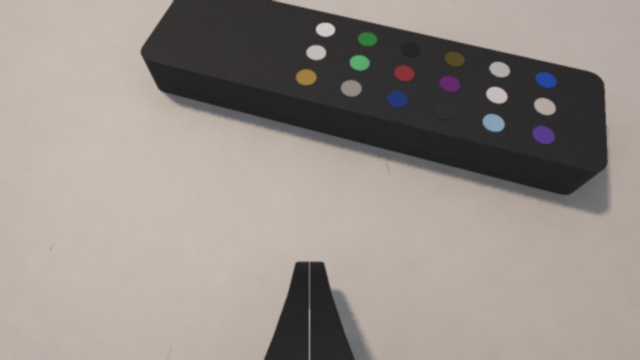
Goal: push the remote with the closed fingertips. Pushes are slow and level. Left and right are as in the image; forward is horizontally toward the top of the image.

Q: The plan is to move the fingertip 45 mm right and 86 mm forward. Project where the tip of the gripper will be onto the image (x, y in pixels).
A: (428, 47)

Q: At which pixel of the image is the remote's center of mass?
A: (367, 82)

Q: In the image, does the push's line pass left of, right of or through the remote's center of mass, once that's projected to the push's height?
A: Right of it

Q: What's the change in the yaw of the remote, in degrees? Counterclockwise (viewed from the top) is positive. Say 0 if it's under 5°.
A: 30

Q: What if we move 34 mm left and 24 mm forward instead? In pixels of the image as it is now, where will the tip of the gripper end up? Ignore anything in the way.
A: (202, 191)

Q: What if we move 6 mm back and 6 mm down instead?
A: (311, 292)
